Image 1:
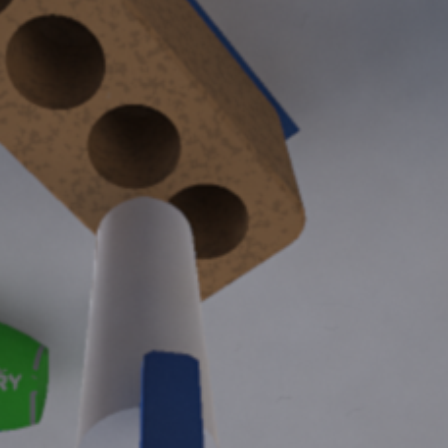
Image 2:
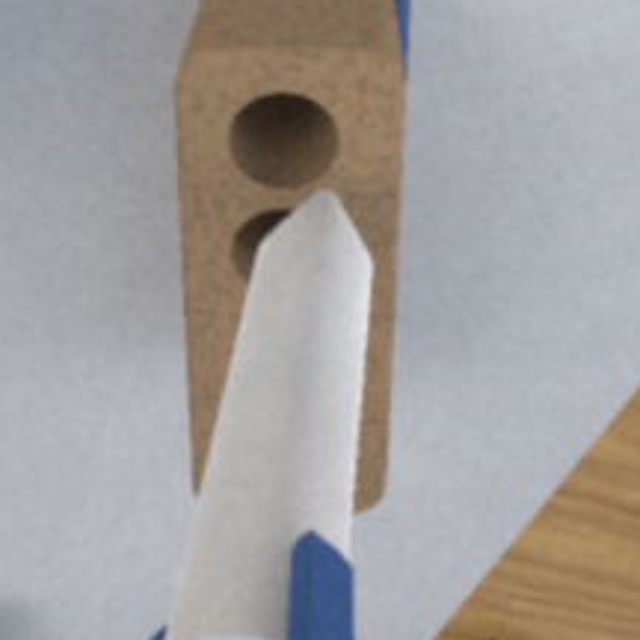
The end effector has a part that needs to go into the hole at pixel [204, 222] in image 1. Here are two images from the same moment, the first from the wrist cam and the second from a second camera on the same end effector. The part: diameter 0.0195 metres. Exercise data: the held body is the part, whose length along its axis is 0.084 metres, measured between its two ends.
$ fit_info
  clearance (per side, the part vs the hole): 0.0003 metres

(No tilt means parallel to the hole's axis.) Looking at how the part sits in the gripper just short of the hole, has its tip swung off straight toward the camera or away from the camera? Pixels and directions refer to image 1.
Its tip has swung 6° away from the camera.

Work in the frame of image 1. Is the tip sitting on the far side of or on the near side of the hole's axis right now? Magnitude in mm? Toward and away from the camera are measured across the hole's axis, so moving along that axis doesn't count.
5.0 mm to the near side

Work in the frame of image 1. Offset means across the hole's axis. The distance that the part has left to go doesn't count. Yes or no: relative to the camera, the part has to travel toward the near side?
No
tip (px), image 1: (144, 206)
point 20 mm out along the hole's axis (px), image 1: (208, 274)
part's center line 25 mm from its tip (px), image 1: (144, 259)
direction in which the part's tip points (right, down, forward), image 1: [-0.02, -0.46, 0.89]
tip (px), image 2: (324, 200)
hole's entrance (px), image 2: (283, 141)
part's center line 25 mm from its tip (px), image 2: (308, 298)
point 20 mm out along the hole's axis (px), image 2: (277, 206)
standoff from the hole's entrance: 0.4 mm
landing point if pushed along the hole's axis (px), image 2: (324, 199)
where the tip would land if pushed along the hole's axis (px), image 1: (144, 205)

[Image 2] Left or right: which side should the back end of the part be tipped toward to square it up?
Right

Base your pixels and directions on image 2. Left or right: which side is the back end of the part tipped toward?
Left
